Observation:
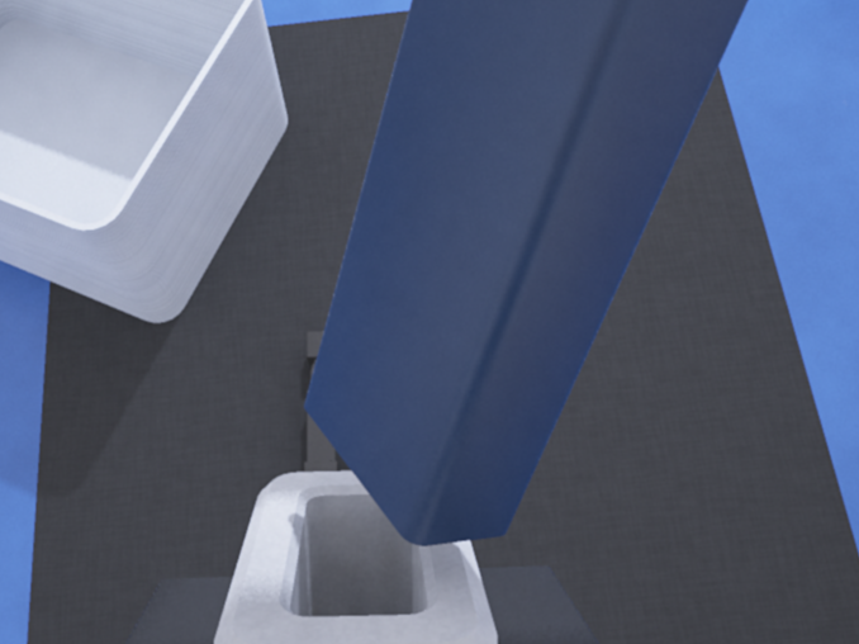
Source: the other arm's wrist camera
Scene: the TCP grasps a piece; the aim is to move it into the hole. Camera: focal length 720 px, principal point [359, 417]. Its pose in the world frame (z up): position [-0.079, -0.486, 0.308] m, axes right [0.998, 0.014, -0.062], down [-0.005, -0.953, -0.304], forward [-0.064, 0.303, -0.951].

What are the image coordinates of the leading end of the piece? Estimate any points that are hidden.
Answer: [398, 462]
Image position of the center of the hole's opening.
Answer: [358, 539]
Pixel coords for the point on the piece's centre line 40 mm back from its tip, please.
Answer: [532, 75]
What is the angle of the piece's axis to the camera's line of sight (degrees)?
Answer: 60.6 degrees
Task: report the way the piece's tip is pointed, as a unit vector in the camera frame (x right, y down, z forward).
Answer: [-0.26, 0.85, 0.45]
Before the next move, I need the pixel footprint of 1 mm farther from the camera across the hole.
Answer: 4.3
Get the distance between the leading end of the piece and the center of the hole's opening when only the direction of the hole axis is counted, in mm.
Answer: 9.4 mm
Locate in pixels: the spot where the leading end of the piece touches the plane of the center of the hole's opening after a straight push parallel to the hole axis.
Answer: [398, 538]
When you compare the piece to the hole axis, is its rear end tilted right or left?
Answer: right
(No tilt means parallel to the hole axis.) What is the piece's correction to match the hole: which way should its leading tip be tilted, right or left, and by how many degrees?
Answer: Right, 16.8 degrees
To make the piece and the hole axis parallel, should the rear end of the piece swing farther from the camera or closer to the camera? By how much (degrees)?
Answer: farther, 8.2 degrees
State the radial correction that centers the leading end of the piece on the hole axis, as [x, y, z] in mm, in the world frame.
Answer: [-4.6, -0.1, 0.2]
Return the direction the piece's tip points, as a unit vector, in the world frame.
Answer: [-0.30, -0.68, -0.67]
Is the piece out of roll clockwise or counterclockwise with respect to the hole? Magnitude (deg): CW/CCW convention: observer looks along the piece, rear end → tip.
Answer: counterclockwise, 28.6 degrees
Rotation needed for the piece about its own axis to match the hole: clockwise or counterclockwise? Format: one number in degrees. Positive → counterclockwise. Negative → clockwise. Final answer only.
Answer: -28.6
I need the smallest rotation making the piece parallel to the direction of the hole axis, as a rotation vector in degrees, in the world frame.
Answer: [-7, -10, 14]
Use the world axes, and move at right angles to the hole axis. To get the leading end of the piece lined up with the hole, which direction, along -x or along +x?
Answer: -x
